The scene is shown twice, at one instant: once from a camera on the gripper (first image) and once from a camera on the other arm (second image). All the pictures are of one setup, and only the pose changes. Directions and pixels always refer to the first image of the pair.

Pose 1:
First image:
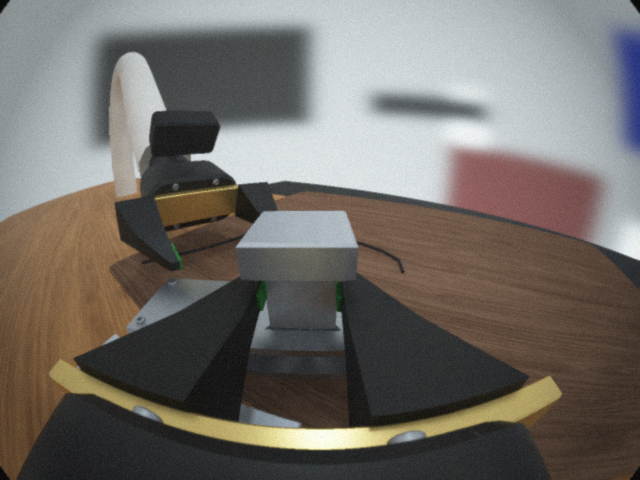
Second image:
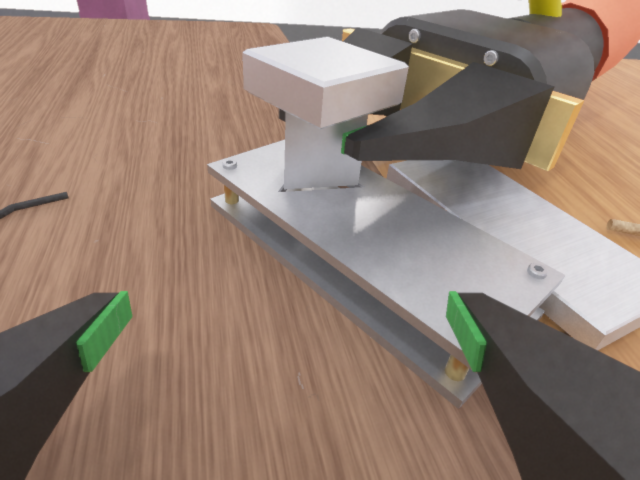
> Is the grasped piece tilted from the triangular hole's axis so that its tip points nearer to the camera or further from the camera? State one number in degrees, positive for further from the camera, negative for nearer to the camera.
0

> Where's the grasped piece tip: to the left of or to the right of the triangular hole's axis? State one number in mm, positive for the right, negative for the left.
0.0

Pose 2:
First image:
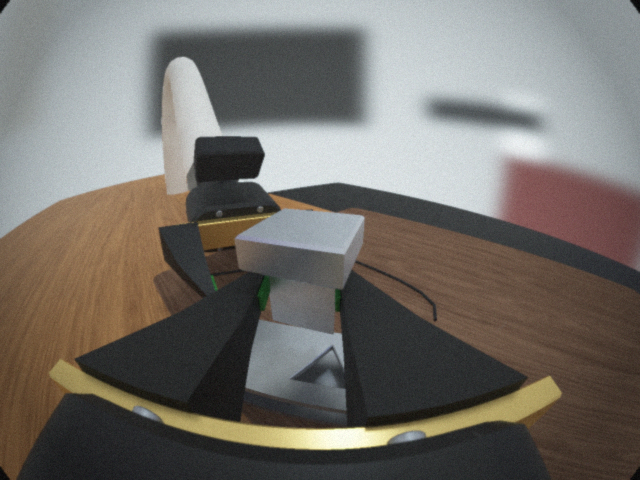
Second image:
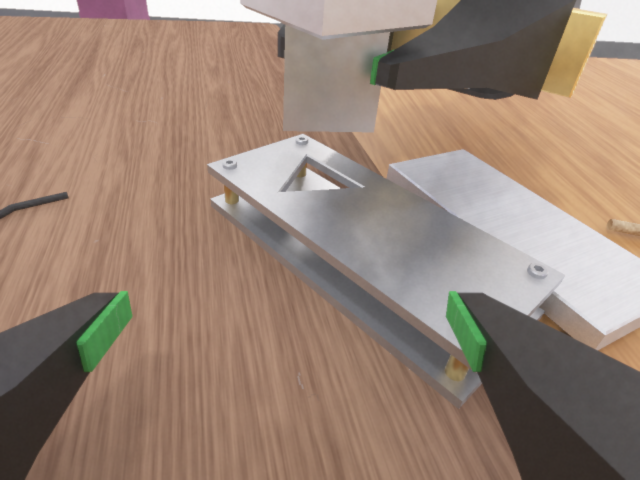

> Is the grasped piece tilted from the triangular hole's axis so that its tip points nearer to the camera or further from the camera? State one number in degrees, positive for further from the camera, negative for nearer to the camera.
0

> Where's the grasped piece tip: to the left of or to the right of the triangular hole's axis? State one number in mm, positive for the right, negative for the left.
-7.0

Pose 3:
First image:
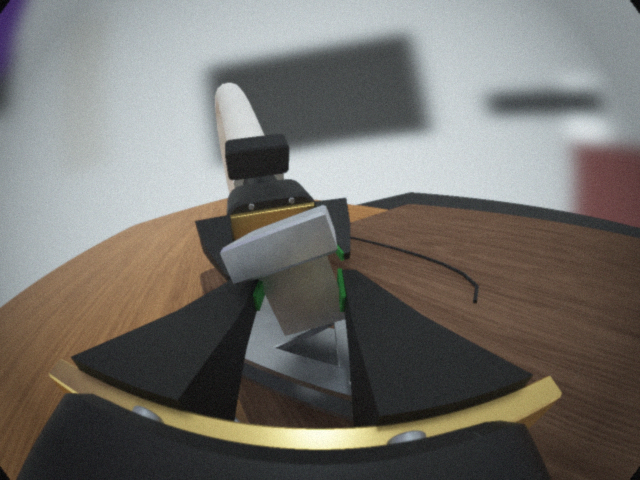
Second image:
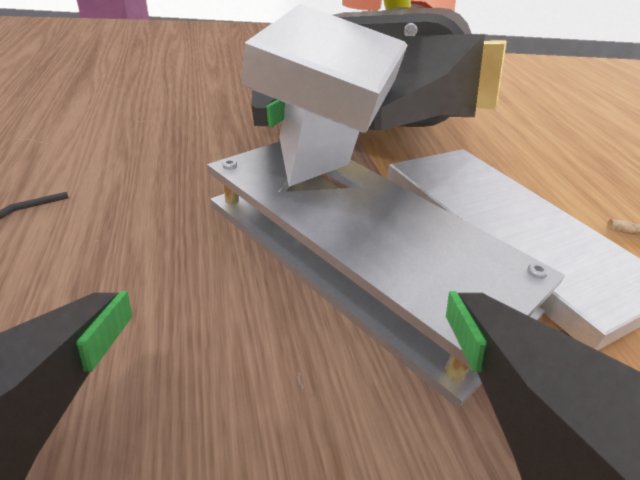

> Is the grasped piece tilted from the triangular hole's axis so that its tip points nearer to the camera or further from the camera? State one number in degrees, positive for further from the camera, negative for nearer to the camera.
-7

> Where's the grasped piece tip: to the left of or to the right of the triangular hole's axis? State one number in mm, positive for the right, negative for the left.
3.1
